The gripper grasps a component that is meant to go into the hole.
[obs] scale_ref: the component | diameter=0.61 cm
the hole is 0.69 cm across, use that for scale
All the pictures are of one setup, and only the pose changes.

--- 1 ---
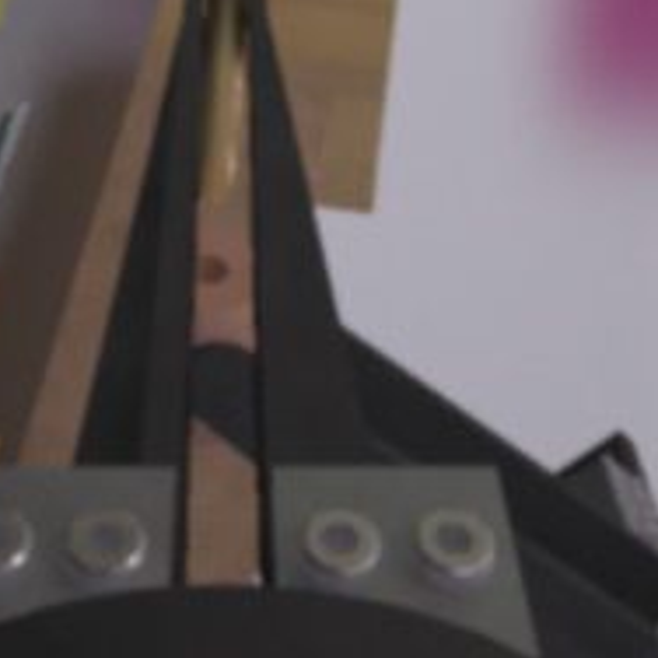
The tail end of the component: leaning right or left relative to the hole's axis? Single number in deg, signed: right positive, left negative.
0

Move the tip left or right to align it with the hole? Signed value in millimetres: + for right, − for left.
0

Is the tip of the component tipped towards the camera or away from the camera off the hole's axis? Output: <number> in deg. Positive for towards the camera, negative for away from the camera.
0

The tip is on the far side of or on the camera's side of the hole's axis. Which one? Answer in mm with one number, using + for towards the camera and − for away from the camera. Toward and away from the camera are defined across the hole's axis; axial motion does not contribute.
-1

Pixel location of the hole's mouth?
(206, 269)

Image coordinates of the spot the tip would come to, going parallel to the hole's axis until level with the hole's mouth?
(205, 263)

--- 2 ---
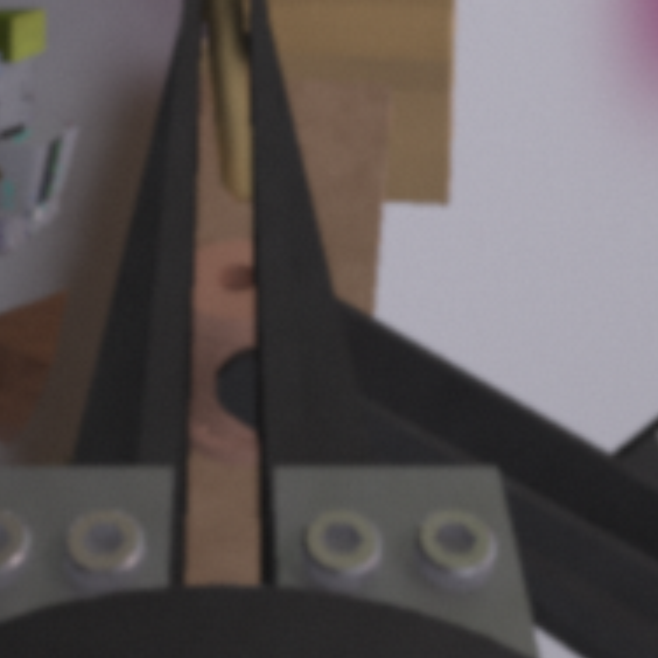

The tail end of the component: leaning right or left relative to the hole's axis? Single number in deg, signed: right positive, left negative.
-3

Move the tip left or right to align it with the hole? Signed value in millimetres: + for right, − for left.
-1

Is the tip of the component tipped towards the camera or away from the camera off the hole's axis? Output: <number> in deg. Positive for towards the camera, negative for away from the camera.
0

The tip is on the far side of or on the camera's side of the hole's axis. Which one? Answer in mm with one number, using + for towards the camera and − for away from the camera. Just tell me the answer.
3

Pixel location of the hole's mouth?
(237, 277)

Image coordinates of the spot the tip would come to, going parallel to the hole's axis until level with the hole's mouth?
(244, 289)

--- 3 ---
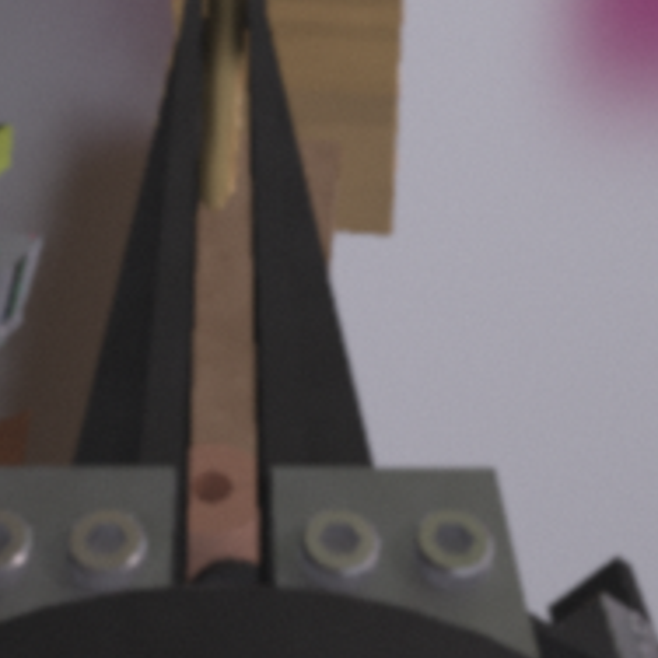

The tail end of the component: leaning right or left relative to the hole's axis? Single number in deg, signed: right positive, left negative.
3

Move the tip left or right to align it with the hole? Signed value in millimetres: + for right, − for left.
0

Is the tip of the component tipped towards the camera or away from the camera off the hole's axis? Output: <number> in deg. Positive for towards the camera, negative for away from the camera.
6

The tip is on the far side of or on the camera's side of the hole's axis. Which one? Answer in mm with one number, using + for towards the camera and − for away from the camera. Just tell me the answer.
1

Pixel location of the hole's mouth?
(212, 487)

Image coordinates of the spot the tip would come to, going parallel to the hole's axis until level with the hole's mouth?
(212, 493)

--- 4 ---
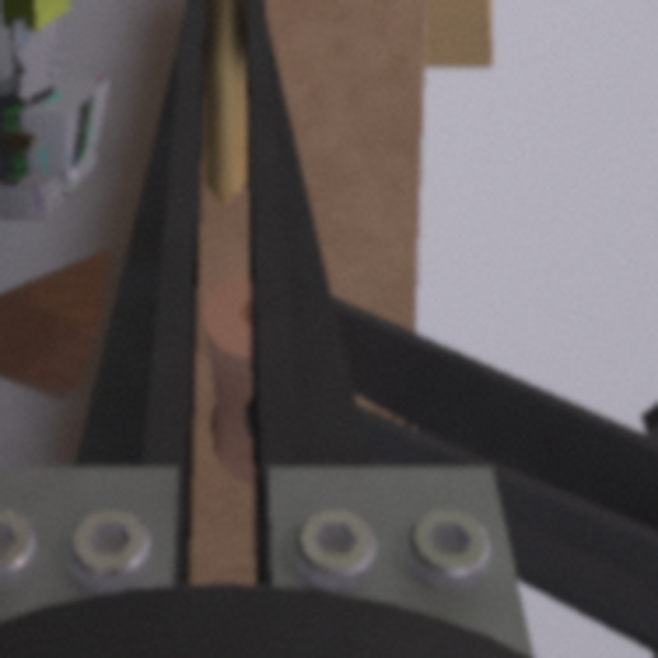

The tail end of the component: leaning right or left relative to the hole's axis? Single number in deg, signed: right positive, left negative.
6

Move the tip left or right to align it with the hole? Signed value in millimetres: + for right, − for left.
4

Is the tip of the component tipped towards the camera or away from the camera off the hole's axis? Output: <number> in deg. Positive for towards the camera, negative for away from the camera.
6

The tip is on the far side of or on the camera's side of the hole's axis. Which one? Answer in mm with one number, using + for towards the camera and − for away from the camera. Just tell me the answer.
-2

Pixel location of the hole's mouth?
(262, 311)

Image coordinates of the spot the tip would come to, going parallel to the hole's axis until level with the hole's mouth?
(237, 305)

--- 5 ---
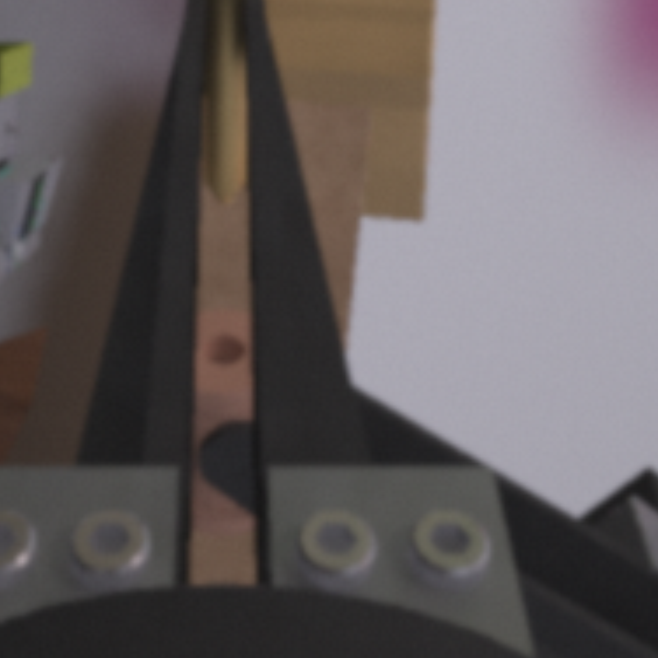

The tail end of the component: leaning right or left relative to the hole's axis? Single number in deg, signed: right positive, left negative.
0

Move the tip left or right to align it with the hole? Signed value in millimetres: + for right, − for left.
0

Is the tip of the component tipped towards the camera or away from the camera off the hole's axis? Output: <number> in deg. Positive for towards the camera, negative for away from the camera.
0

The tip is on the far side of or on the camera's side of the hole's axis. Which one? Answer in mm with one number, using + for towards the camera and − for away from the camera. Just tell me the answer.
0

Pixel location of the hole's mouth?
(223, 349)

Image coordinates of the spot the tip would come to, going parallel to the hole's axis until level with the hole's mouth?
(223, 349)

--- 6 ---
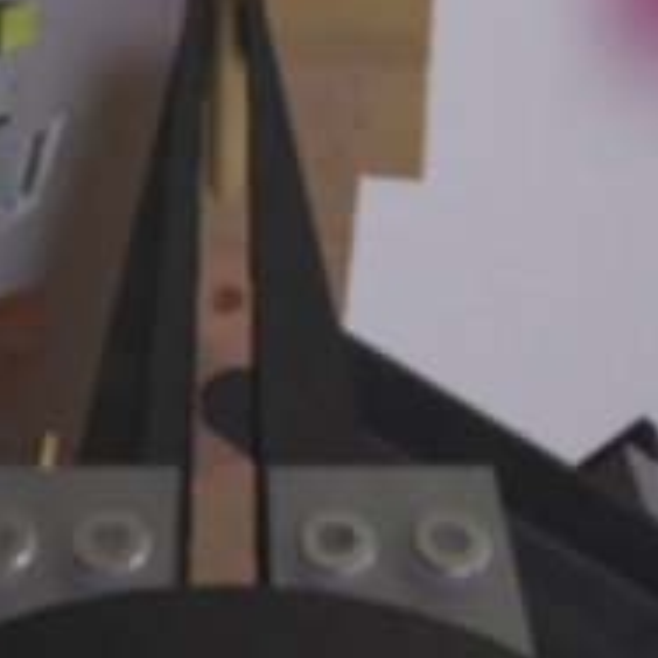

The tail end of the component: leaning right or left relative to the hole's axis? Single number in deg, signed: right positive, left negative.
0

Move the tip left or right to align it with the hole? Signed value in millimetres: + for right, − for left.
0

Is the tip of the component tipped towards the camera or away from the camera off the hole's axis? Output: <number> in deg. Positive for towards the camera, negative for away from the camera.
2

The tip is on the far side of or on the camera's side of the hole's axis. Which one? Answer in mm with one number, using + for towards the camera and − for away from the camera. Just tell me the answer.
5

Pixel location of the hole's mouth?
(224, 298)

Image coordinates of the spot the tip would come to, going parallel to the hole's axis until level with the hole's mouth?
(223, 319)

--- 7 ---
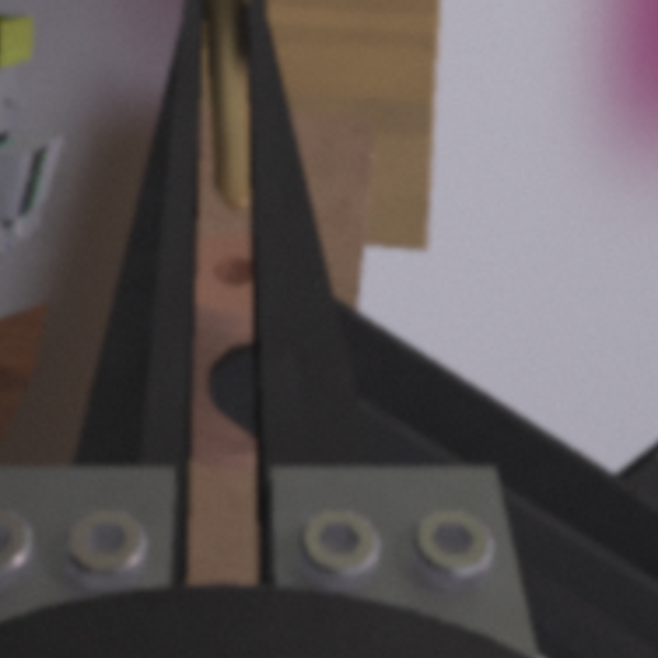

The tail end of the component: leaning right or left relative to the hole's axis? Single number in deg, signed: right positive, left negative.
-3

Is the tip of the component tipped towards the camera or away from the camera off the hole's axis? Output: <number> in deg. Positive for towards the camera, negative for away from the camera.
3

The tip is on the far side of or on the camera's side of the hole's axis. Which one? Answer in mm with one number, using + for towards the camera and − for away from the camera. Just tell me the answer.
0

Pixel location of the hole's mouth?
(235, 271)

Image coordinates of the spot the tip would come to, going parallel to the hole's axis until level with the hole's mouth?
(235, 269)

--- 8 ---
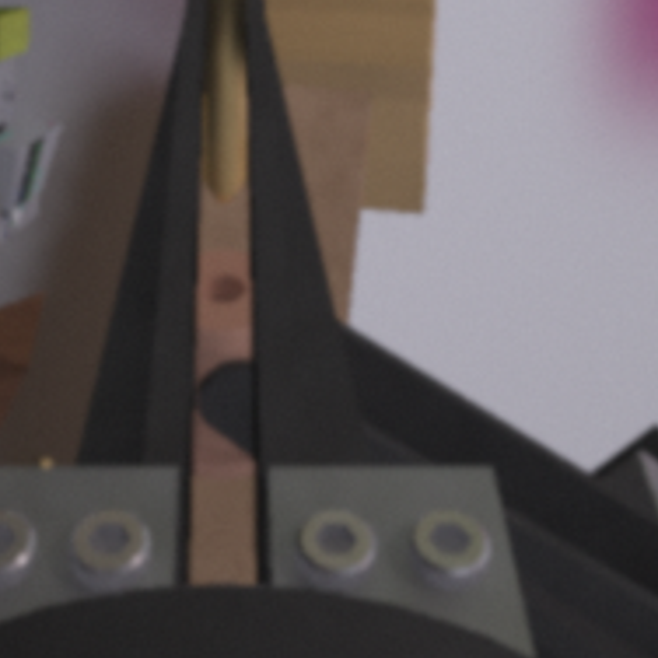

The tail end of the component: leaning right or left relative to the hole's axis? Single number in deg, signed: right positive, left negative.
0

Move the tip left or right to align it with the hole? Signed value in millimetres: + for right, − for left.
0

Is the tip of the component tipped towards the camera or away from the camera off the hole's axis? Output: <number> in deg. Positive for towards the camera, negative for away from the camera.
0

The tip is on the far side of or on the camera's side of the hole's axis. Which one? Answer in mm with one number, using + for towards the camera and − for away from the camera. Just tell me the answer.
0

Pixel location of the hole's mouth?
(223, 288)

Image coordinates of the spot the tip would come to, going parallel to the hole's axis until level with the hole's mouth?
(223, 288)
